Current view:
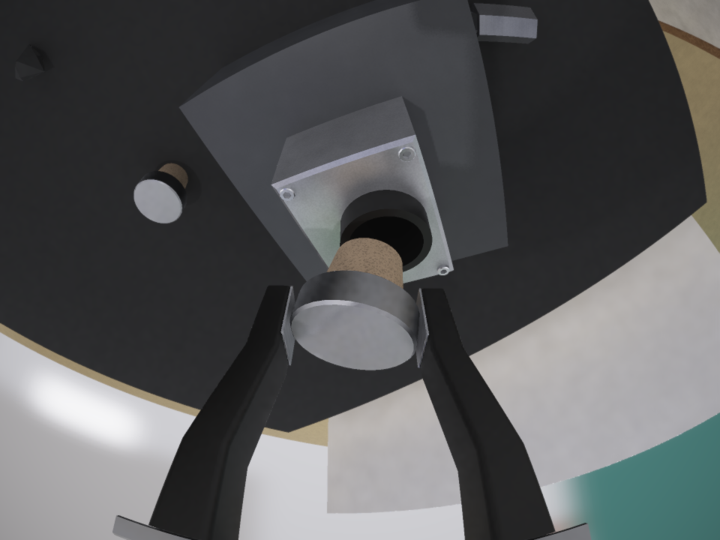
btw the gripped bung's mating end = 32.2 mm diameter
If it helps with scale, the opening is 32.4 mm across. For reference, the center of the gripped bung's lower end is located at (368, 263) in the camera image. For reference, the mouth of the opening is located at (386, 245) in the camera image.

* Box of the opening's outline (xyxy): [348, 216, 423, 269]
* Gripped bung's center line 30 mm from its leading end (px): (355, 323)
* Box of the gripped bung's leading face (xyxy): [335, 238, 402, 284]
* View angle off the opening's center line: 45 degrees
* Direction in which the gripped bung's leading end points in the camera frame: [0.18, -0.73, 0.66]
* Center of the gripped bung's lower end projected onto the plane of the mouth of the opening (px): (368, 246)
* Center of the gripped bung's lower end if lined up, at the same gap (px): (388, 261)
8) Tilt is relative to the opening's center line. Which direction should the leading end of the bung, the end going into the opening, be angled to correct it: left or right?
left
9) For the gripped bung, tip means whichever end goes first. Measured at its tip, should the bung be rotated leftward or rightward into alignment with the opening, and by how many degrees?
Leftward, 11°
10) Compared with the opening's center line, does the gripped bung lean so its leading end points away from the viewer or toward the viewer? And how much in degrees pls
Away, 1 degree
